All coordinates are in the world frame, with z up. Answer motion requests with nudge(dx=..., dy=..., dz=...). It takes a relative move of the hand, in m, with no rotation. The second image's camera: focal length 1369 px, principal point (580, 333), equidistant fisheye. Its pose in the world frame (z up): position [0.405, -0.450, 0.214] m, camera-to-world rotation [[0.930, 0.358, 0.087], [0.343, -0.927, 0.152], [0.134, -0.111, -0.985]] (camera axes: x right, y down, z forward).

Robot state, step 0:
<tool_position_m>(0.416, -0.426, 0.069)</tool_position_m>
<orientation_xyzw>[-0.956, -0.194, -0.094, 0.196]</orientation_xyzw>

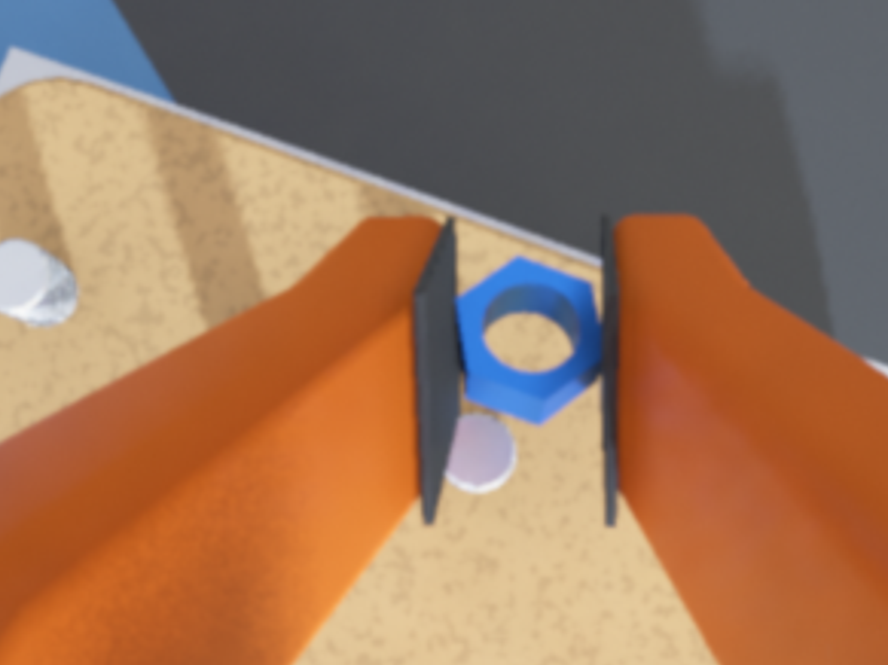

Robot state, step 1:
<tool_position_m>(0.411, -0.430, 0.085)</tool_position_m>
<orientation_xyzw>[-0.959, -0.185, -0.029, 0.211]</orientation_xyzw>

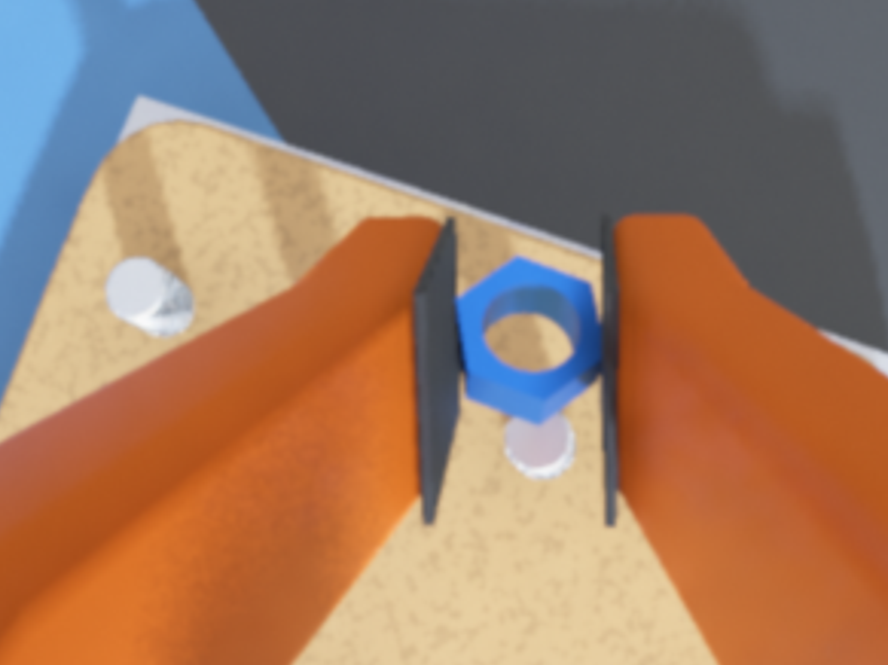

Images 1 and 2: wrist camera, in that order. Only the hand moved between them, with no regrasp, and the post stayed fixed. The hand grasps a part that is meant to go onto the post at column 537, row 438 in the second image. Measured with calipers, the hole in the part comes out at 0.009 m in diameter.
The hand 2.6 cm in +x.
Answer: nudge(dx=0.026, dy=0.000, dz=0.000)
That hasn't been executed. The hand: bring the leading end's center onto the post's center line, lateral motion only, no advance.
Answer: nudge(dx=0.002, dy=-0.005, dz=0.000)
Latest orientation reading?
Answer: [-0.959, -0.185, -0.029, 0.211]
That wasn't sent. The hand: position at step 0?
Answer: (0.416, -0.426, 0.069)
